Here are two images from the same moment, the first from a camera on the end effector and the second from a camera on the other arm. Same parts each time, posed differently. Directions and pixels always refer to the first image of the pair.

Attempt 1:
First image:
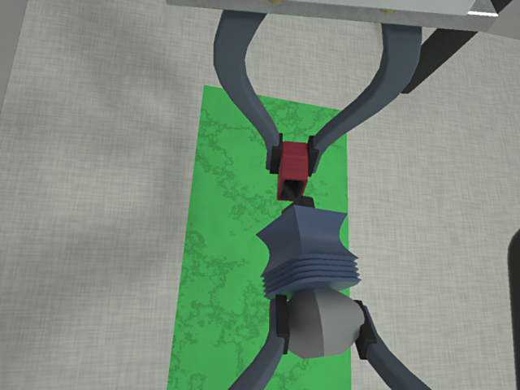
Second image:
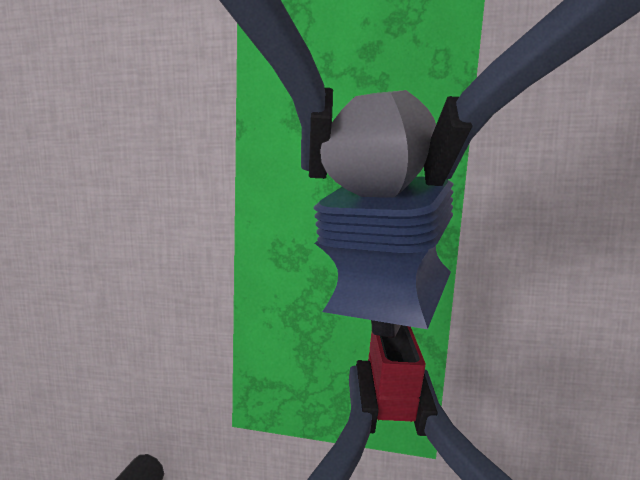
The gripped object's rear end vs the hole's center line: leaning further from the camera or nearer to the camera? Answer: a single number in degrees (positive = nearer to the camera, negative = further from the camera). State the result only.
0.4
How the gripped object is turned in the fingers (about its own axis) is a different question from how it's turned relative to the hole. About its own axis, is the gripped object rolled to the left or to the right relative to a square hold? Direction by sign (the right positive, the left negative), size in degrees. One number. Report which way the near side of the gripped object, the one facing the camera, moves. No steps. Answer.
26.2
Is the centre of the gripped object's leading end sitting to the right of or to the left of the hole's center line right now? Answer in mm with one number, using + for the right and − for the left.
3

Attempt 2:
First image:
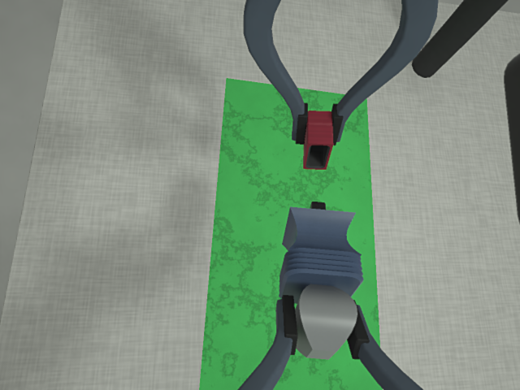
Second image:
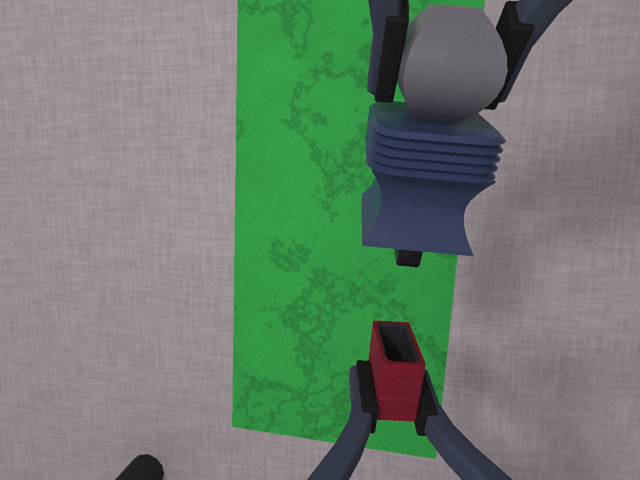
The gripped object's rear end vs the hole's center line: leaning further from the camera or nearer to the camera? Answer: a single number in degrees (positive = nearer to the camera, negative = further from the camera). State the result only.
11.3
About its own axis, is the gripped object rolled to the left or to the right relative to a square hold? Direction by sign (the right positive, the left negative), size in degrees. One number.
0.1
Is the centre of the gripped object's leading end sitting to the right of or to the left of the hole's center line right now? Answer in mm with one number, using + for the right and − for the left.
-2

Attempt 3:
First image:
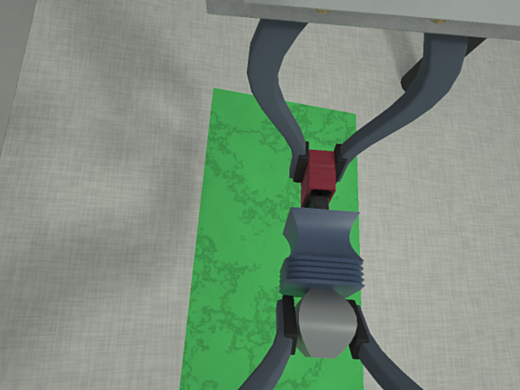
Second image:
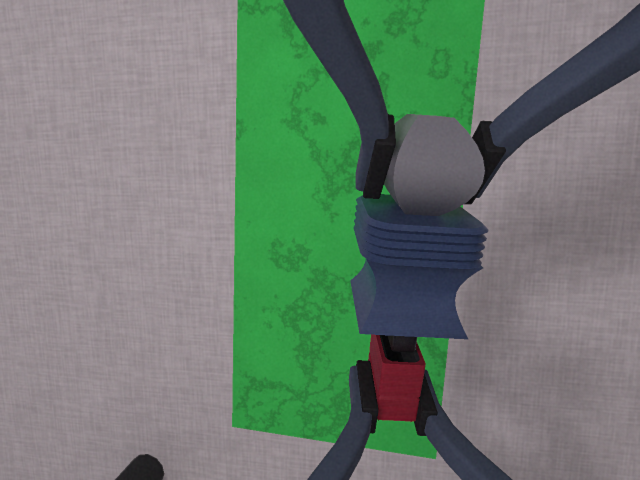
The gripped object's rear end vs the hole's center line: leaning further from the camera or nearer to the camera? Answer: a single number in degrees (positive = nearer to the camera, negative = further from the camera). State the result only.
0.0
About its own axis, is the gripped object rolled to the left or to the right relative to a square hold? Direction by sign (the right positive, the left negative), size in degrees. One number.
0.0
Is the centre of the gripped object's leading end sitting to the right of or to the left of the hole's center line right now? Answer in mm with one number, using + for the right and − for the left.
0
